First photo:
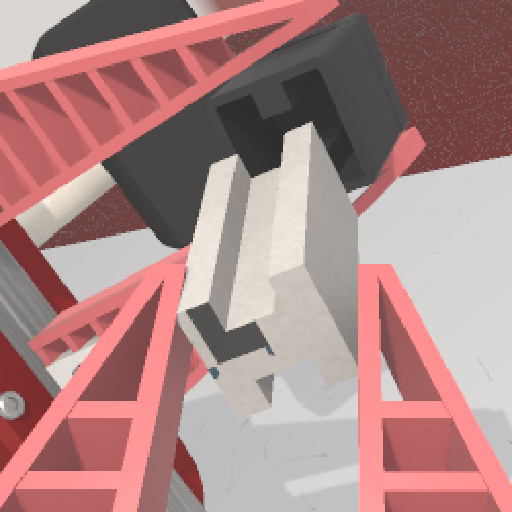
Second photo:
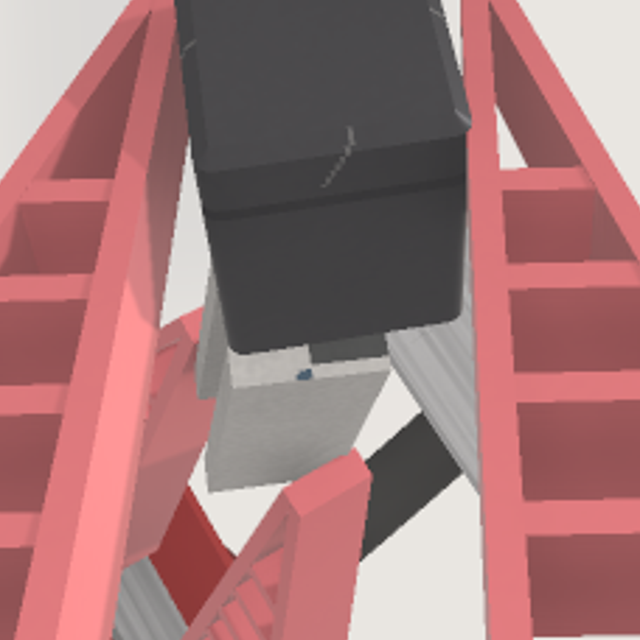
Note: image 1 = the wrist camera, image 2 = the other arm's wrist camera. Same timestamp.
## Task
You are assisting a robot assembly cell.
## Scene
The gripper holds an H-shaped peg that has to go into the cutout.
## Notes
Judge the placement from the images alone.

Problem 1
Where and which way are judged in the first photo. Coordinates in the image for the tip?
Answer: [285, 190]
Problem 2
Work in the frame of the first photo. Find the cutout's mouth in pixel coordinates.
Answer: [290, 142]
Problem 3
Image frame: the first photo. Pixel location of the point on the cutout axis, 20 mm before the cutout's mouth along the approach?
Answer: [242, 202]
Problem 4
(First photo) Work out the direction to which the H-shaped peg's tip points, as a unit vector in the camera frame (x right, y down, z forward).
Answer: [0.01, -0.54, 0.84]
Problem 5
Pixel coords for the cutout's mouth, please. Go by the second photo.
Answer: [331, 239]
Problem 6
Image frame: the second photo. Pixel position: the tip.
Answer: [302, 303]
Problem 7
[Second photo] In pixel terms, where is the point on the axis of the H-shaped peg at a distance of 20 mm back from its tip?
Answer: [278, 379]
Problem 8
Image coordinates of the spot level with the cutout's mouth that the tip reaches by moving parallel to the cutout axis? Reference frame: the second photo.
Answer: [293, 229]
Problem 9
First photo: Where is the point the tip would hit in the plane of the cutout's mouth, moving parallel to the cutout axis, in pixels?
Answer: [309, 157]
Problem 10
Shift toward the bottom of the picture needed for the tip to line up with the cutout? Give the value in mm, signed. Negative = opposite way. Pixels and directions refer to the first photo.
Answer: -1.9
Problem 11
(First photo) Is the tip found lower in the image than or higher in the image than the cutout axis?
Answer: Lower
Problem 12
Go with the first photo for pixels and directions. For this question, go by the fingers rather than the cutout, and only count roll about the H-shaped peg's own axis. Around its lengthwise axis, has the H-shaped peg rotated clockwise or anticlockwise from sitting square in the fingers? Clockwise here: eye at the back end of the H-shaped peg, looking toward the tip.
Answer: Anticlockwise
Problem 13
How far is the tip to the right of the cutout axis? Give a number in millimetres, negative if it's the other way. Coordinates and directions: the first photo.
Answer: 2.5
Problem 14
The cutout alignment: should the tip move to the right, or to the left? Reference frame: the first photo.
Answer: Left
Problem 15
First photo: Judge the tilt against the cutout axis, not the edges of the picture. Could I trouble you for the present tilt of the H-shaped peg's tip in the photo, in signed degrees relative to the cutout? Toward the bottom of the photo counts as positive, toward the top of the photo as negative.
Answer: -3°
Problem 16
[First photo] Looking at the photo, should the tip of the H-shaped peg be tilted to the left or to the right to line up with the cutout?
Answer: To the right.
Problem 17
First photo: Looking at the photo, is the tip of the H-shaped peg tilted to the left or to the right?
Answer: To the left.
